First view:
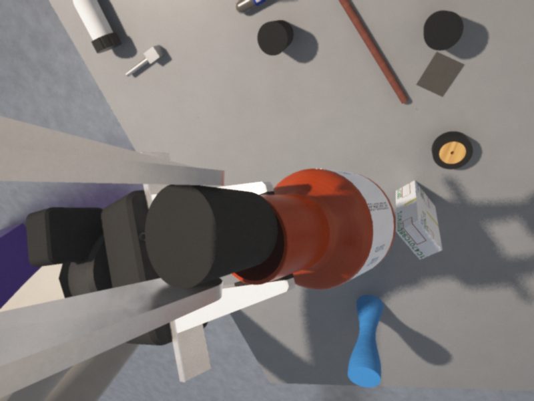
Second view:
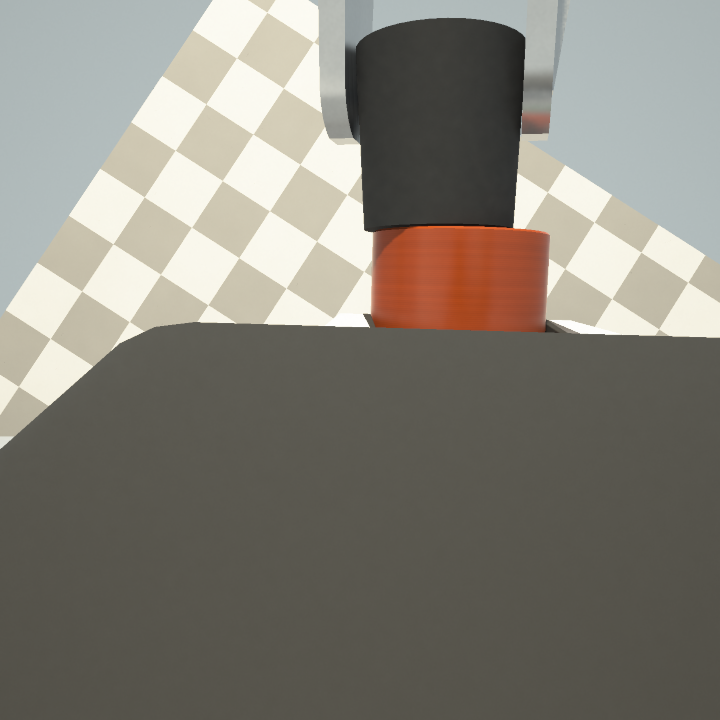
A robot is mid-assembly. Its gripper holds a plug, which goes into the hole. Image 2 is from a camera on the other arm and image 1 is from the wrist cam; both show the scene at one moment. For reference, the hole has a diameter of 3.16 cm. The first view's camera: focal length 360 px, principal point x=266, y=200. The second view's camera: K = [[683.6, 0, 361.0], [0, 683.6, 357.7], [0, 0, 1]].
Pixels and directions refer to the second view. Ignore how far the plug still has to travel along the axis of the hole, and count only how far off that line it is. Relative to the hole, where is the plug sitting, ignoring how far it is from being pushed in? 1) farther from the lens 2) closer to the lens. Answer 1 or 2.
2

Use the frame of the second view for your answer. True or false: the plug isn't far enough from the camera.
True

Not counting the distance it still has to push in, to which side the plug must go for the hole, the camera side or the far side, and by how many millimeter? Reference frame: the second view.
To the far side, 1.2 mm.

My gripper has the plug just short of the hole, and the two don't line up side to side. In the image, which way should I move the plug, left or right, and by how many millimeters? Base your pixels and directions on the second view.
Right, 4.4 mm

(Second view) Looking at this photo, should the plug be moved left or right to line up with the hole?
It should be moved right.

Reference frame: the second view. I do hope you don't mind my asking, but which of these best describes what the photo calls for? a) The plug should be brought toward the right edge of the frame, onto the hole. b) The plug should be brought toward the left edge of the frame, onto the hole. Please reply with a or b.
a
